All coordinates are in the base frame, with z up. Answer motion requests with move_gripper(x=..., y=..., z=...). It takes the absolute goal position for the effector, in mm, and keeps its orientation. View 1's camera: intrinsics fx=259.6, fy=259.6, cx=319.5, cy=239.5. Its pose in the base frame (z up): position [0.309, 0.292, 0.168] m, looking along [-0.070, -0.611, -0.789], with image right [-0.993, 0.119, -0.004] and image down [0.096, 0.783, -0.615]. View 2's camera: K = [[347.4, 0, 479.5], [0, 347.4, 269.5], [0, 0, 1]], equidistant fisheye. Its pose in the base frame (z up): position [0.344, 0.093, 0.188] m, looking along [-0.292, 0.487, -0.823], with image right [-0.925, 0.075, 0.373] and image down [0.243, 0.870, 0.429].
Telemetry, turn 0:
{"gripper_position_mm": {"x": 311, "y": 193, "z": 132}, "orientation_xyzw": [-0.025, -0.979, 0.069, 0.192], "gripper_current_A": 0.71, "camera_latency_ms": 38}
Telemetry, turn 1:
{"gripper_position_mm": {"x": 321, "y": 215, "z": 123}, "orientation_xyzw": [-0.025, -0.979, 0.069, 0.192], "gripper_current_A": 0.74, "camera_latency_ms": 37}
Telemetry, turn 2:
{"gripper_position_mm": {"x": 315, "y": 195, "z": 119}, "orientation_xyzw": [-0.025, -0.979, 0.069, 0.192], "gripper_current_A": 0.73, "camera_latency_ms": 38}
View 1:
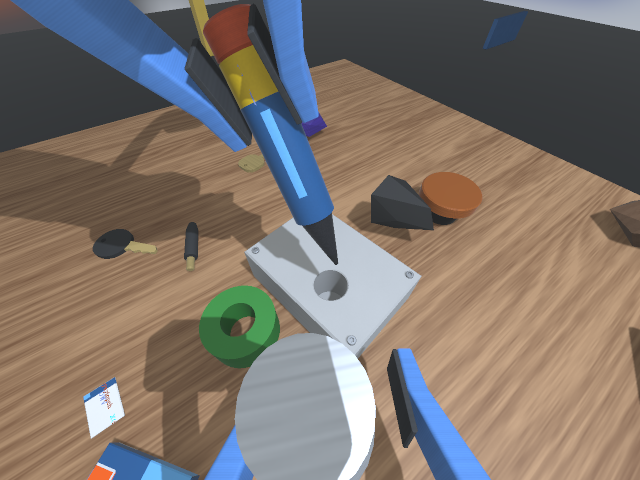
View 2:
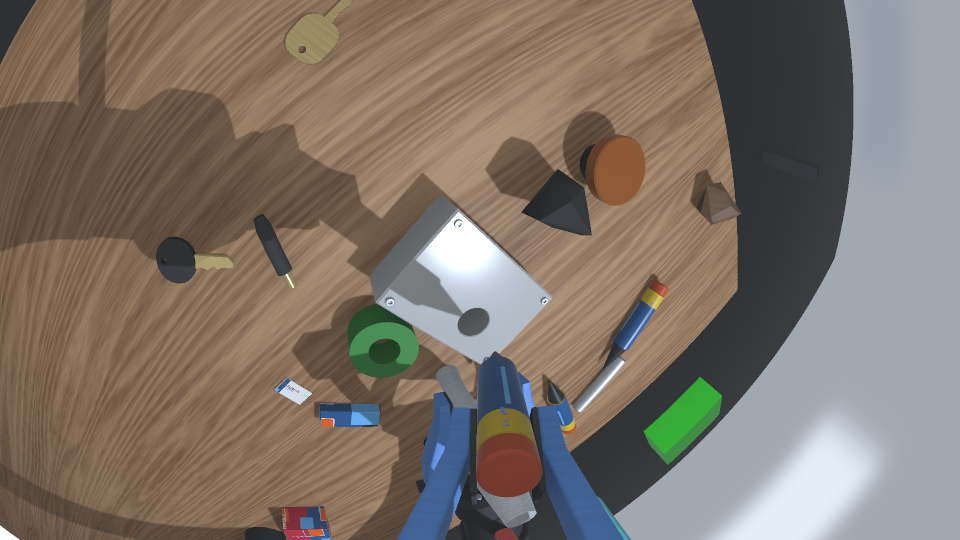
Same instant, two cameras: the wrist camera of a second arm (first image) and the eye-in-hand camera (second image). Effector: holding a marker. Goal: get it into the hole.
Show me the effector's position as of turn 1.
{"x": 321, "y": 215, "z": 123}
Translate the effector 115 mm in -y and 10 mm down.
move_gripper(x=315, y=80, z=109)
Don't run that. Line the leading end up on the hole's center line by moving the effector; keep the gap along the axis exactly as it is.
move_gripper(x=317, y=192, z=119)
